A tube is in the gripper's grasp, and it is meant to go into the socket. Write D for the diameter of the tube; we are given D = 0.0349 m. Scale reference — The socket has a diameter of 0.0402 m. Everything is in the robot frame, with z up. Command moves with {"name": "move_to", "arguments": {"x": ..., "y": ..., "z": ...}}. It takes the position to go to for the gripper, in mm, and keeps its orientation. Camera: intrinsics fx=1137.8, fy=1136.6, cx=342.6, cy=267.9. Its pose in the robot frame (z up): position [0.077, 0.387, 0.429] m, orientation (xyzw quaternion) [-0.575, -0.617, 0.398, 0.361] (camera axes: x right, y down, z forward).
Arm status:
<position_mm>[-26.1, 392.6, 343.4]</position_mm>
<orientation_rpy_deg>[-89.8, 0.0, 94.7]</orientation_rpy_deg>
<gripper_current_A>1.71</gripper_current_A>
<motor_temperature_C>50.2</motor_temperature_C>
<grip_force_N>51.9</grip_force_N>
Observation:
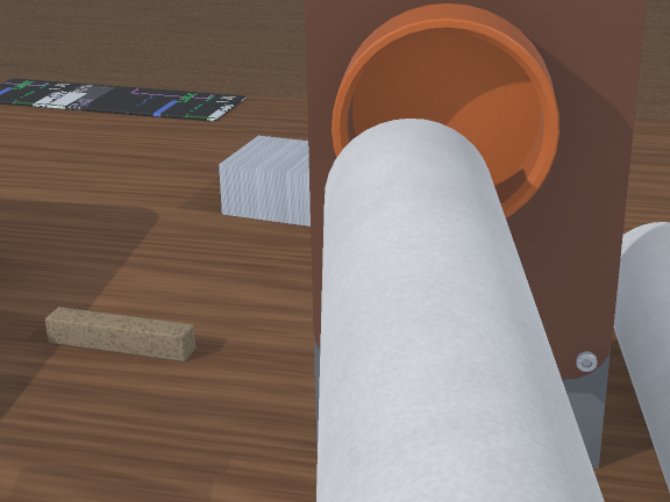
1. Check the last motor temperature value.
50.2 C
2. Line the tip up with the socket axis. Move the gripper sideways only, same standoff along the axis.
{"name": "move_to", "arguments": {"x": -25.9, "y": 399.5, "z": 357.1}}
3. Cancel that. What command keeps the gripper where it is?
{"name": "move_to", "arguments": {"x": -26.1, "y": 392.6, "z": 343.4}}
